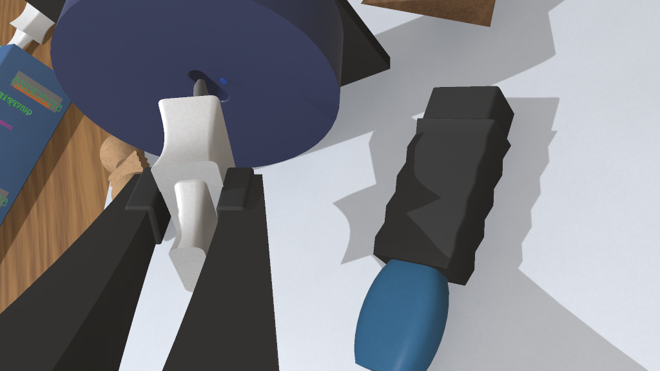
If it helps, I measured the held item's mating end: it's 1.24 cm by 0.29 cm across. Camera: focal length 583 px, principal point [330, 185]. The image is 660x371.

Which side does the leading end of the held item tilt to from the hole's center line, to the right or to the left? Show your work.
Leading end at [203, 91]
50 mm back along its center line: [195, 250]
If it were straight, that would be at [167, 261]
The difference has a component of 24.7 px to the right
At about 4.55 px/mm, that's 24.7 / 4.55 = 5.4 mm
Its rear end leans asin(5.4 / 50) = 6° that way, so its leading end points to the left
So: left

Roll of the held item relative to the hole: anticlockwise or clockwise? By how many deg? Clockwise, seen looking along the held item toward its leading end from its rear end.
31 degrees clockwise

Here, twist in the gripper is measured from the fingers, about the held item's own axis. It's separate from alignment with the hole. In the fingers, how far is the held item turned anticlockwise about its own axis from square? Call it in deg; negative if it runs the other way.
0

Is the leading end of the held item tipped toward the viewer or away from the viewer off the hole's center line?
away

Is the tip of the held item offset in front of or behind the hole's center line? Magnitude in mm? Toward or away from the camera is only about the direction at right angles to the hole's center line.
1.1 mm in front
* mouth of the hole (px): [209, 86]
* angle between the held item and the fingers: 18 degrees
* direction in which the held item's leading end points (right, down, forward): [-0.09, -0.80, 0.59]
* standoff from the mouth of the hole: 2.8 mm
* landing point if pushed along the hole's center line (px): [205, 83]
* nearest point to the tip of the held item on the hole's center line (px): [207, 94]
